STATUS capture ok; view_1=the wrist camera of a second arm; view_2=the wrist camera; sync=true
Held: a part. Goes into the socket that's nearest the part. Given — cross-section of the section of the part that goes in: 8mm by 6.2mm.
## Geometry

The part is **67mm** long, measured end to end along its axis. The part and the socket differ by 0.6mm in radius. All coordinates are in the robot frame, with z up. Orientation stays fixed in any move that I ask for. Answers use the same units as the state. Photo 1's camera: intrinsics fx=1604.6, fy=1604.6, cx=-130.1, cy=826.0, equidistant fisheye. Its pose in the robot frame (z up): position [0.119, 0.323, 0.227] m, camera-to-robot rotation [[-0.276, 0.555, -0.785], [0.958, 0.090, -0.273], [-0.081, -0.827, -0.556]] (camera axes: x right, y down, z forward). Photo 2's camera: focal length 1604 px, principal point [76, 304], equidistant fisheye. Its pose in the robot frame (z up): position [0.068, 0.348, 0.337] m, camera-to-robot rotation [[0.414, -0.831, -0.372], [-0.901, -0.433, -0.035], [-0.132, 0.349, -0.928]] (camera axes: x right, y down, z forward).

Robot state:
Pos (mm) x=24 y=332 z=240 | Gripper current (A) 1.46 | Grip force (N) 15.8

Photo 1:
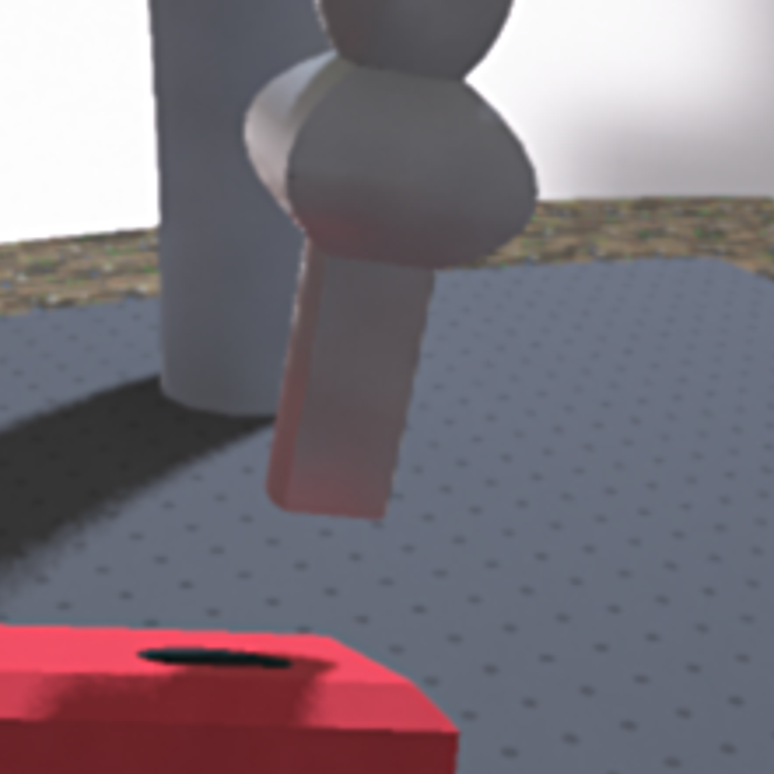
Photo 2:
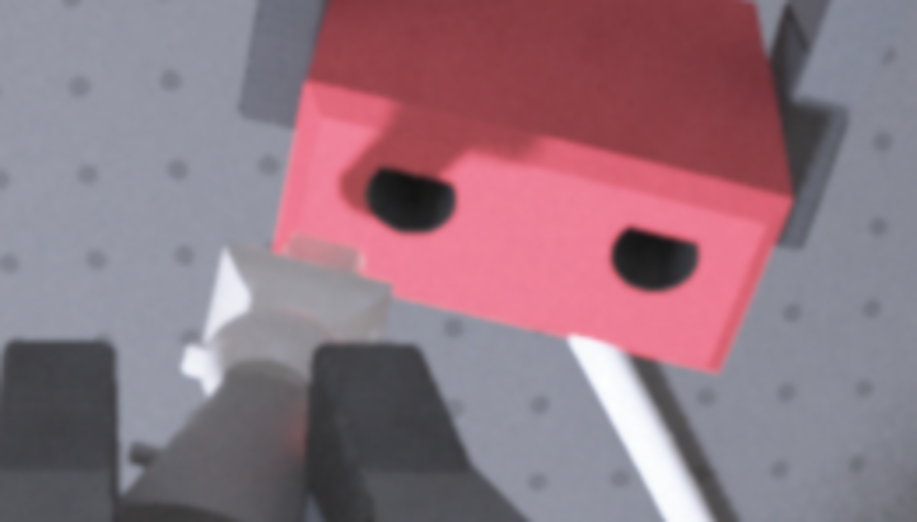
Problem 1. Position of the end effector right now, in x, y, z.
x=24 y=332 z=240
